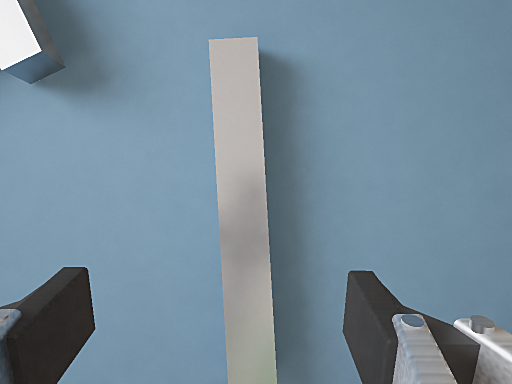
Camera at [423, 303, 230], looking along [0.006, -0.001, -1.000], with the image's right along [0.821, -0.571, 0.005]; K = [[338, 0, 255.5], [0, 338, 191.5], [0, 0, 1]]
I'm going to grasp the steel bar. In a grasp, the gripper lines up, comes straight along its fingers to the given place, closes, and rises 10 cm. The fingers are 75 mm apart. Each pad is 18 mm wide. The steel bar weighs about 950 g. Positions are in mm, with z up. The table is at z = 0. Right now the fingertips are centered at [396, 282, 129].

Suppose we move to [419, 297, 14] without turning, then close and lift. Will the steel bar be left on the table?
No
